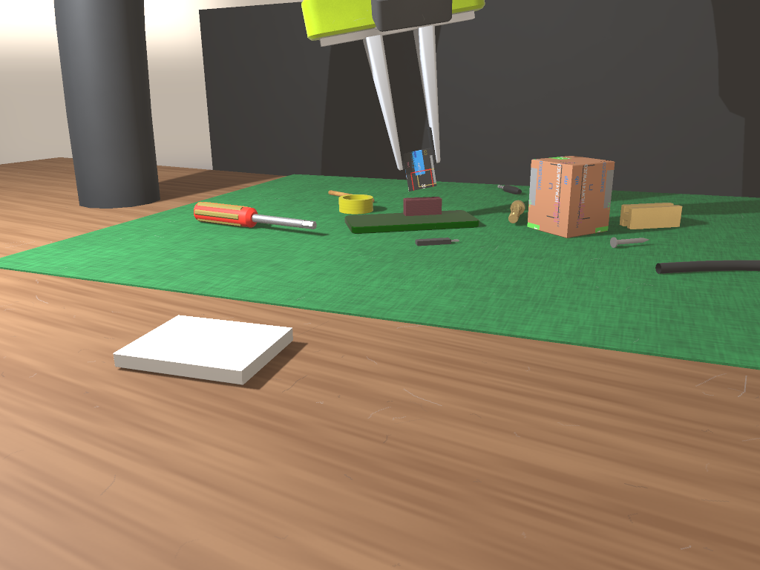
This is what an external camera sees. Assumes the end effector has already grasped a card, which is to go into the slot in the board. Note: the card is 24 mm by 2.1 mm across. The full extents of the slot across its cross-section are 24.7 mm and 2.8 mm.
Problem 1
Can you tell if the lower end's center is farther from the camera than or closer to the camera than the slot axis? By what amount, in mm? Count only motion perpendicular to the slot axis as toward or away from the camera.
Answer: Can't tell exactly from this view: probably between 15.0 mm closer and 5.0 mm farther. A closer look or another angle would help.
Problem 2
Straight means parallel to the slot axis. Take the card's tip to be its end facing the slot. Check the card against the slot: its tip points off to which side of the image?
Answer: Right
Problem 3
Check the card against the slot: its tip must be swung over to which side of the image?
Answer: Left
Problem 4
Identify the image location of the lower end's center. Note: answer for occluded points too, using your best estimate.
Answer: (422, 188)
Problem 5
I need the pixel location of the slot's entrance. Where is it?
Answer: (422, 198)
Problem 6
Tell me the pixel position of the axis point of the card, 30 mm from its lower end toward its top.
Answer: (417, 153)
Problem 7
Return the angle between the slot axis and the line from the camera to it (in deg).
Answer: 80°
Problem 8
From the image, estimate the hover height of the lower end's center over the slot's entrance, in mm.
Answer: 8.2 mm
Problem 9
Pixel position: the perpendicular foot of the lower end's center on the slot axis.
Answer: (422, 188)
